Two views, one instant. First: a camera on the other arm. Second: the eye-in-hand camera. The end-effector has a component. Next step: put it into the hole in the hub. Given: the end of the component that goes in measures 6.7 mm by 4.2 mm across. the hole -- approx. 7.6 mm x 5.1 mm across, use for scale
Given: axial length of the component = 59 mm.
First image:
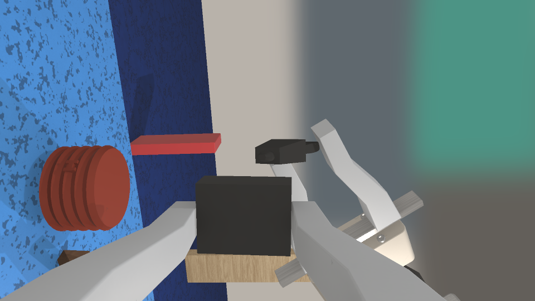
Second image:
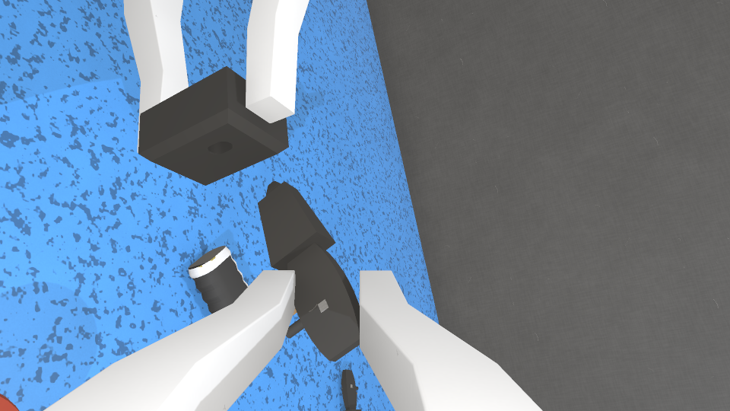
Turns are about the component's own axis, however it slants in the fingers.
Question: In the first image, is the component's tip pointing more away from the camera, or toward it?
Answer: toward
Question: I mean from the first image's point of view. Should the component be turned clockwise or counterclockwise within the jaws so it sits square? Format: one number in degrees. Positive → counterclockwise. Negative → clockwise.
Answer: 32.1
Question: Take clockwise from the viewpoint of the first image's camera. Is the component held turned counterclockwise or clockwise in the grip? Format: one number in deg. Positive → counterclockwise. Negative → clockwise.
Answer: -32.1
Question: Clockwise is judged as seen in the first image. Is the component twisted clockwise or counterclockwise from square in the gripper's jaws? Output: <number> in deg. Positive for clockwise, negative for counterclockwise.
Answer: 32.1
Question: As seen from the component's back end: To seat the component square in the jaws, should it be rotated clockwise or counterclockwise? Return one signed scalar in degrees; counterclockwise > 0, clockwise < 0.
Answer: -32.1
